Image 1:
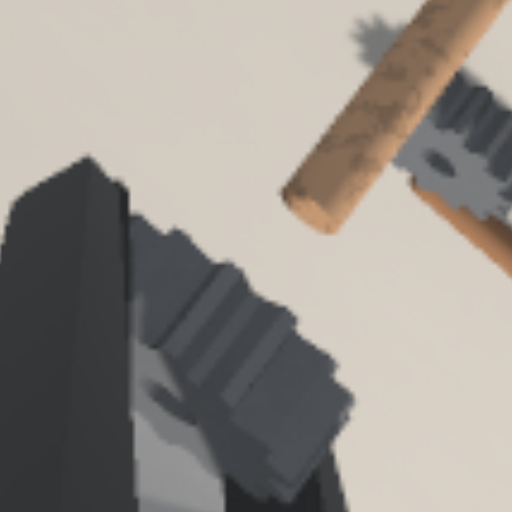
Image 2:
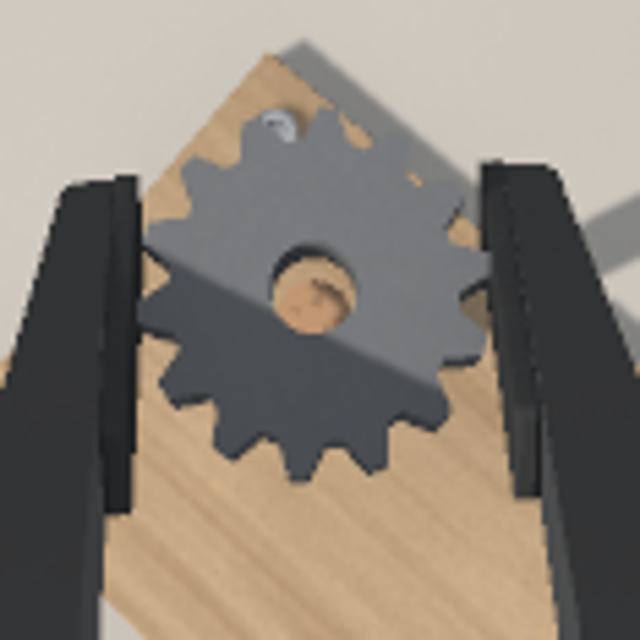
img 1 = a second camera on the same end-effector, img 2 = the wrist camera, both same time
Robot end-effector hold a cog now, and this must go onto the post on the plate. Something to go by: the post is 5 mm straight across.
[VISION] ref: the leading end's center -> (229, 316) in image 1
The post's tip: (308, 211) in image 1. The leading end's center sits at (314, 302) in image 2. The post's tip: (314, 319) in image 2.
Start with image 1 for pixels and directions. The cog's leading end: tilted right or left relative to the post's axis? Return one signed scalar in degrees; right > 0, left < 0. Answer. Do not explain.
0
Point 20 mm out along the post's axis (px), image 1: (141, 433)
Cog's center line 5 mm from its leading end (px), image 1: (186, 372)
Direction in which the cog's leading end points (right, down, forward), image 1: [0.61, -0.67, 0.43]
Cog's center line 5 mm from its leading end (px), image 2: (313, 292)
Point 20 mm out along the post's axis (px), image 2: (313, 282)
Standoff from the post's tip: 10 mm
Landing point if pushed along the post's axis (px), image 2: (314, 318)
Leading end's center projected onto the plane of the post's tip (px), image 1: (308, 211)
